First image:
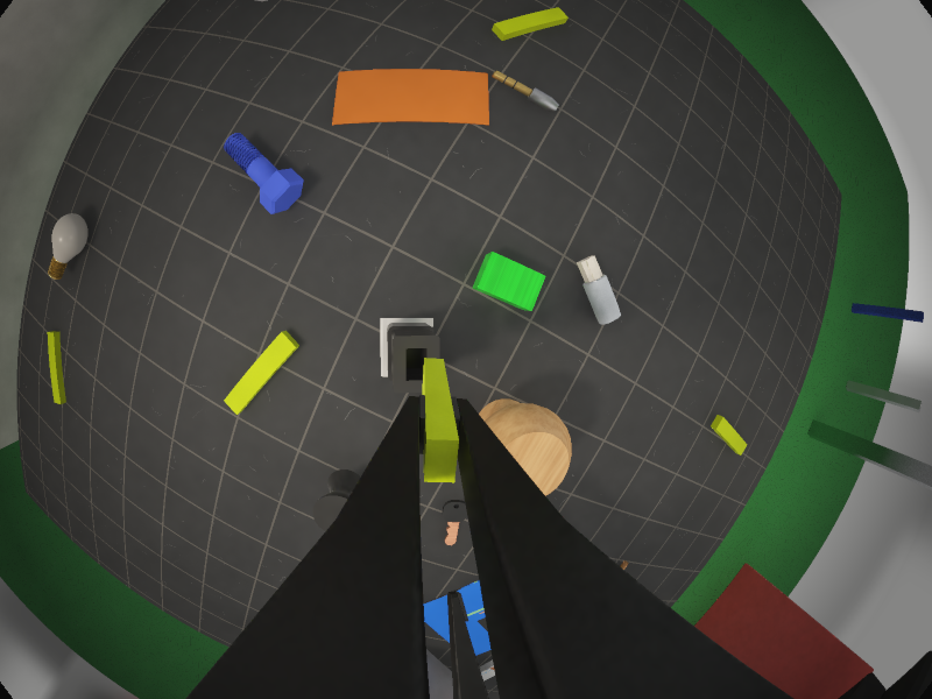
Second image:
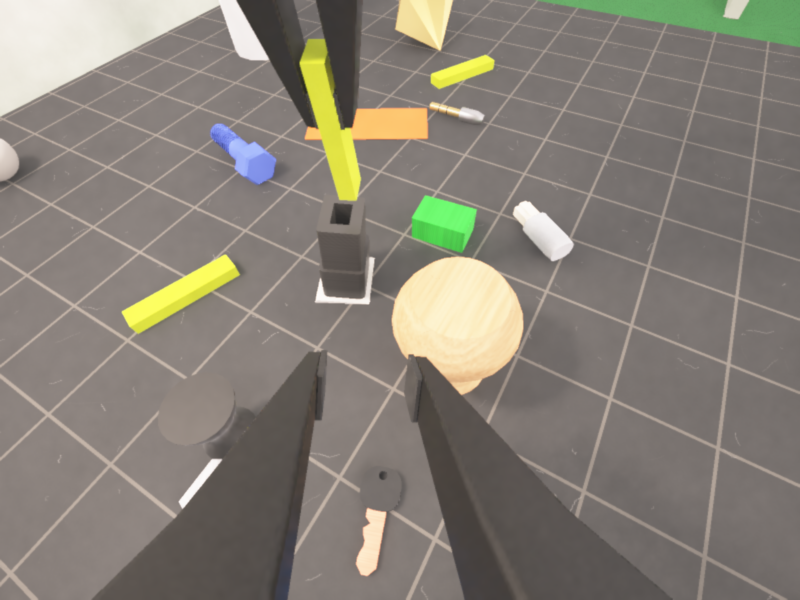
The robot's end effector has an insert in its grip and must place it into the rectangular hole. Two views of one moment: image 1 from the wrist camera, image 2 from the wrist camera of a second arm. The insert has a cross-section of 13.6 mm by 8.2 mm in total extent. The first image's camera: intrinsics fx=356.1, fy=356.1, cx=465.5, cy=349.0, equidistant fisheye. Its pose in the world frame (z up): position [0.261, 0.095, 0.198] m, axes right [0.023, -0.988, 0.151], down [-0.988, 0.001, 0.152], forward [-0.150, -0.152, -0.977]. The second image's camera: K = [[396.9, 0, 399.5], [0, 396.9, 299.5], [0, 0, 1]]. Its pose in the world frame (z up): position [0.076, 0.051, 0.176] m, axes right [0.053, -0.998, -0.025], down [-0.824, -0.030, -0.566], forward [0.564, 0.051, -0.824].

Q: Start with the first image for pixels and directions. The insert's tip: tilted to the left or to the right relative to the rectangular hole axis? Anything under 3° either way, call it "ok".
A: right

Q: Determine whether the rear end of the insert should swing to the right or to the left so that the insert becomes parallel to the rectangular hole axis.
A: right

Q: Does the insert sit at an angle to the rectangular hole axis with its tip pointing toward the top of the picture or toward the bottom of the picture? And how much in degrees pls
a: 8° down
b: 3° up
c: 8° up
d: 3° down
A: c

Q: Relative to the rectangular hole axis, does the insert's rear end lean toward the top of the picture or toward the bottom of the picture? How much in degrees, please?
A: down, 8°

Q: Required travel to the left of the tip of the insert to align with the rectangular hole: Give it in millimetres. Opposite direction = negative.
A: 5.4

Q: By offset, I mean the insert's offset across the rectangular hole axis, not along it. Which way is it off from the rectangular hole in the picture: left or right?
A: Right
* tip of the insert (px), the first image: (432, 373)
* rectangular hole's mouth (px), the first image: (416, 364)
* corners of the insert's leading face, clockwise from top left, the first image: (424, 357), (443, 358), (441, 388), (422, 387)
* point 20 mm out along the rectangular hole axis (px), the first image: (421, 373)
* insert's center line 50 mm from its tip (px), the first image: (437, 430)
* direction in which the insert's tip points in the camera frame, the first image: [-0.12, -0.28, 0.95]
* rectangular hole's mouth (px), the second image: (341, 213)
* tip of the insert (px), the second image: (350, 189)
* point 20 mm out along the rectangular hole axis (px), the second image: (338, 183)
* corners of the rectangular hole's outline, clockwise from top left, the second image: (334, 202), (353, 204), (349, 225), (329, 223)
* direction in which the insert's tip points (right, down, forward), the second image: [0.06, 0.45, 0.89]
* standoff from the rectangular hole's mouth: 17.2 mm
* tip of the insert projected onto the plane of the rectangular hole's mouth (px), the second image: (351, 215)
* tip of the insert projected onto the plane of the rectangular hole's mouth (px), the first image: (427, 365)

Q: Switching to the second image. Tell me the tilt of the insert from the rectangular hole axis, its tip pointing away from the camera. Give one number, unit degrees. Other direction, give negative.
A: 7

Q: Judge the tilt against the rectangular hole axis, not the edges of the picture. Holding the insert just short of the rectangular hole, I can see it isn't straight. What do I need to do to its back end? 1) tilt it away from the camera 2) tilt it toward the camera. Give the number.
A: 1
